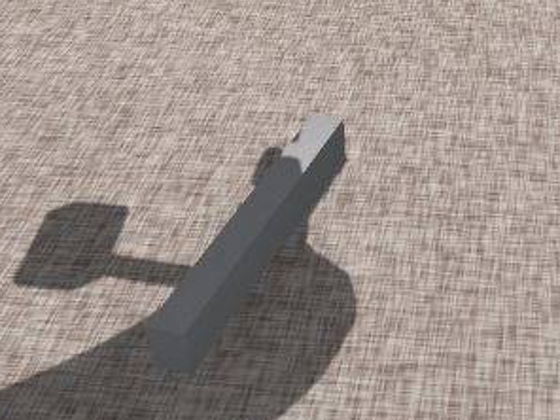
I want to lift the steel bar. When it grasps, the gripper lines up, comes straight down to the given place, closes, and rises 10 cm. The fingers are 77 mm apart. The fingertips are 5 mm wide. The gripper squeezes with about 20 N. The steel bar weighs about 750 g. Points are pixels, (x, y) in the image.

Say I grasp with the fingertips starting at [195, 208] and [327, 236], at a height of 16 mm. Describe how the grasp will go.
It's held firmly, and lifts cleanly.
